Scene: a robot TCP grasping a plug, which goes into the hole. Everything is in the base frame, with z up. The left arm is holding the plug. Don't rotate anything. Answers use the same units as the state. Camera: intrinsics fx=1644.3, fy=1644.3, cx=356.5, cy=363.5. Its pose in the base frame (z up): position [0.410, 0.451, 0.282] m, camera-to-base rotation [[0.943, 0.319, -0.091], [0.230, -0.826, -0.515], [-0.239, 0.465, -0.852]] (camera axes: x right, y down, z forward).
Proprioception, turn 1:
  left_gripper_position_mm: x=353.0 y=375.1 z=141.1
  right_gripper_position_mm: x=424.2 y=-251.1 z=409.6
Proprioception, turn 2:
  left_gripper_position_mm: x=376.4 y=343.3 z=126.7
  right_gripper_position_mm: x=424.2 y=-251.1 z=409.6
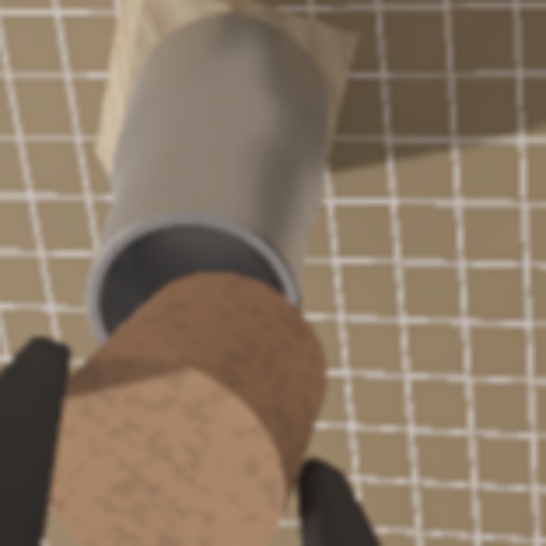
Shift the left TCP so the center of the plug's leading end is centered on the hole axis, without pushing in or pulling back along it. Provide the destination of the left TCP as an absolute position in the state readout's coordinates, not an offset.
x=371.1 y=329.6 z=128.0
